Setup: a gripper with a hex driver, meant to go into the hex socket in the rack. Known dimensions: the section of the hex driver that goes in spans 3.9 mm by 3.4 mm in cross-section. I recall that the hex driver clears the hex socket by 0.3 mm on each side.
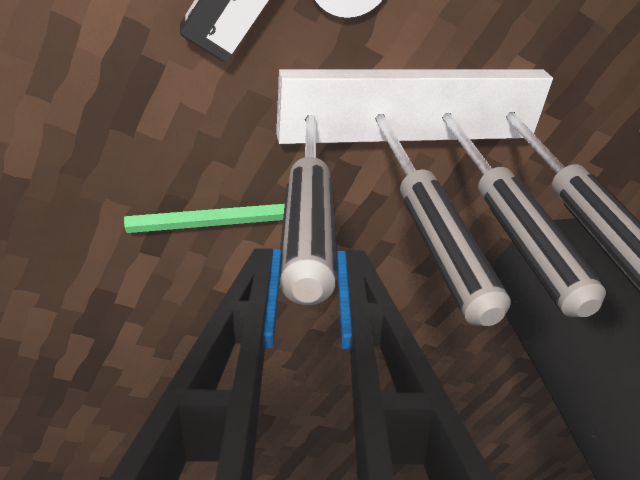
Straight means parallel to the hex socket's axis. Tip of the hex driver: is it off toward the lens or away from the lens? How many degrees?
Away from the lens, 11.9°
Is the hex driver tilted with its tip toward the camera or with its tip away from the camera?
It's tilted 11.9° with its tip away from the camera.
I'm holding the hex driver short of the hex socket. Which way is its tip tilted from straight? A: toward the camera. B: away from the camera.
B
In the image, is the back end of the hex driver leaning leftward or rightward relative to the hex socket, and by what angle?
Leftward, 7.3°
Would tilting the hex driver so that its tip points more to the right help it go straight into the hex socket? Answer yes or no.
no
